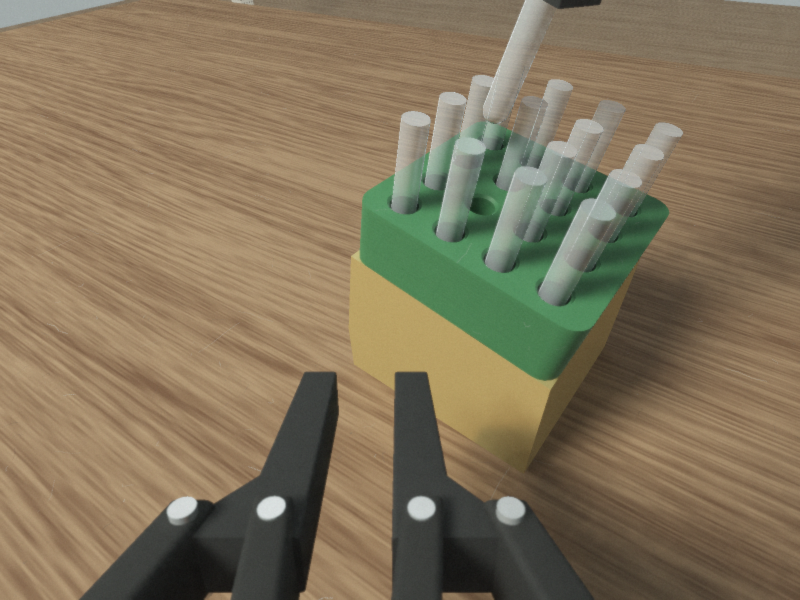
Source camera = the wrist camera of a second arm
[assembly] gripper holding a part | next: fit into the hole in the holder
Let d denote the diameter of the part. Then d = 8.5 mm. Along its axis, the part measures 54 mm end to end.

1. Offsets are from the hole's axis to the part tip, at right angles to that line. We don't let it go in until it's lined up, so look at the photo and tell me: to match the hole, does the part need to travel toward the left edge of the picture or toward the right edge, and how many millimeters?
Toward the right edge, 4.1 mm

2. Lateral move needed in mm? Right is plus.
4.1 mm

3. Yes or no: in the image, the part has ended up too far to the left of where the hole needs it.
Yes

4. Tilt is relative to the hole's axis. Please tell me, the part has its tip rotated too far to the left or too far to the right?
Too far to the left.

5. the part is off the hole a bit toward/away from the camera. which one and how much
away, 10.3 mm
